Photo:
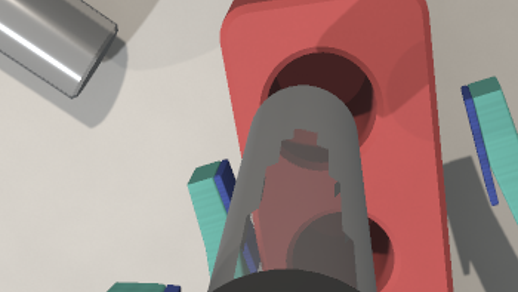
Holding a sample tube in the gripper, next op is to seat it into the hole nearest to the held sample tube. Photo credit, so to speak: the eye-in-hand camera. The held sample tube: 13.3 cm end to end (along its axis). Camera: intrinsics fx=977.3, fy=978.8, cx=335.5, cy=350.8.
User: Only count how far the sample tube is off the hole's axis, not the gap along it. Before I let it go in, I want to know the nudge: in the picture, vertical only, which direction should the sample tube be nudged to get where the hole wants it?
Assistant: Up
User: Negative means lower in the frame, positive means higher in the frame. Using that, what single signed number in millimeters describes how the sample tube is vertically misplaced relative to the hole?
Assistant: -2.8 mm
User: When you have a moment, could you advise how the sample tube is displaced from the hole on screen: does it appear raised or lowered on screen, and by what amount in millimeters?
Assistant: Lowered, 2.8 mm
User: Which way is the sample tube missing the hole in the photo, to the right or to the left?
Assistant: It's missing it to the left.
